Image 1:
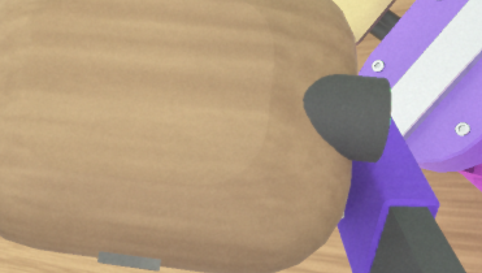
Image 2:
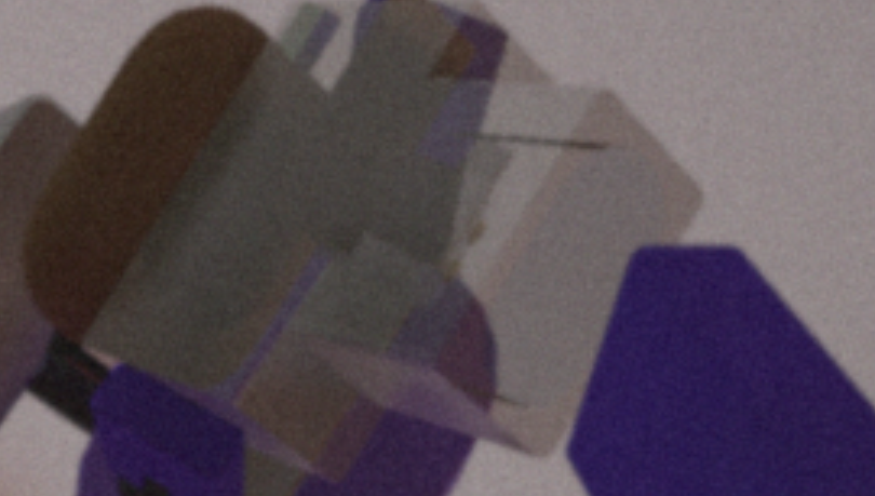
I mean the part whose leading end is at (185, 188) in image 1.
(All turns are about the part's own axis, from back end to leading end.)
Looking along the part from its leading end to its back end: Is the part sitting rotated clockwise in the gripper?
No
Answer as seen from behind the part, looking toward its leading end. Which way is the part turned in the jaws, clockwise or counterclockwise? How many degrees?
Clockwise, 7°
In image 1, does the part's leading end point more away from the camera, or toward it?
Away
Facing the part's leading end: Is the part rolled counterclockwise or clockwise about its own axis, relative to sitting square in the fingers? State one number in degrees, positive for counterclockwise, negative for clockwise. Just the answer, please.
7
